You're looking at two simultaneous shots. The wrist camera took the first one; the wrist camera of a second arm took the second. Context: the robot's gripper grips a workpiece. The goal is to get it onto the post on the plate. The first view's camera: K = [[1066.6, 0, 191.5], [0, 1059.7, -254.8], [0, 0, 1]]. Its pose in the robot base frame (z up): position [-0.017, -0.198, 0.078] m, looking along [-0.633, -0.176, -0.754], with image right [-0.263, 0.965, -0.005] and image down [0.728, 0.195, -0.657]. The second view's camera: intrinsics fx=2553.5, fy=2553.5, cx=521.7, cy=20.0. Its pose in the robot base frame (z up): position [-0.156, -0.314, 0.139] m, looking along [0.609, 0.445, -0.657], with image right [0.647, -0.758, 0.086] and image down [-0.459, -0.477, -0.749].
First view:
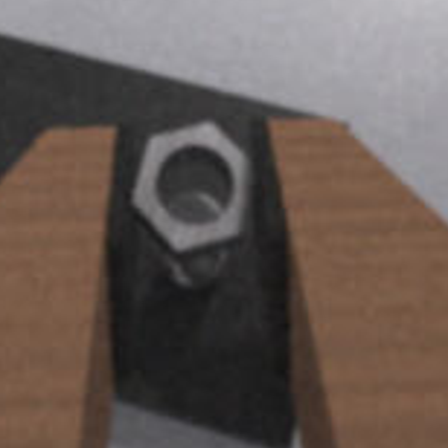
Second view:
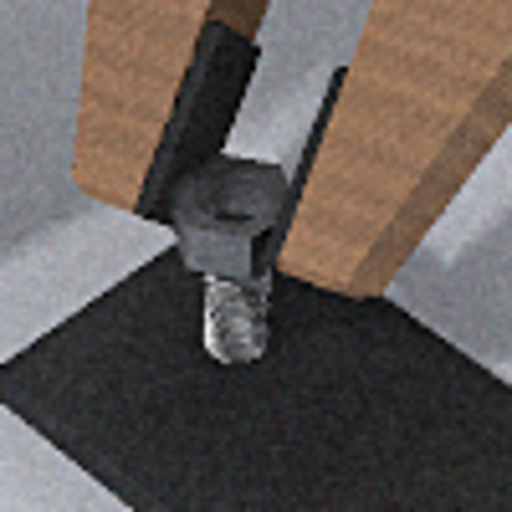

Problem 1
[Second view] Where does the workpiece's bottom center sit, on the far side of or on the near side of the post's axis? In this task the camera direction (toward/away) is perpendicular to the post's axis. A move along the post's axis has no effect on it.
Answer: near side
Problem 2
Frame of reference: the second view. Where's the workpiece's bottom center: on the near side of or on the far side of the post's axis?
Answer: near side
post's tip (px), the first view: (194, 224)
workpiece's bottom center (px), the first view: (193, 200)
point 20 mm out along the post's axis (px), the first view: (193, 143)
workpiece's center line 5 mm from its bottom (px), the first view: (195, 184)
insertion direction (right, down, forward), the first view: [0.01, 0.66, 0.75]
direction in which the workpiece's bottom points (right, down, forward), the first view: [-0.02, 0.62, 0.78]
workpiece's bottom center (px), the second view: (233, 239)
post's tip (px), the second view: (237, 262)
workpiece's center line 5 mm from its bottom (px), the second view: (234, 196)
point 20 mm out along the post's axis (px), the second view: (240, 94)
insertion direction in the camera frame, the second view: [-0.09, 0.75, 0.66]
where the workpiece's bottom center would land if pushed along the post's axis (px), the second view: (233, 269)
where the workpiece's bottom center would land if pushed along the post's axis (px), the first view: (193, 214)
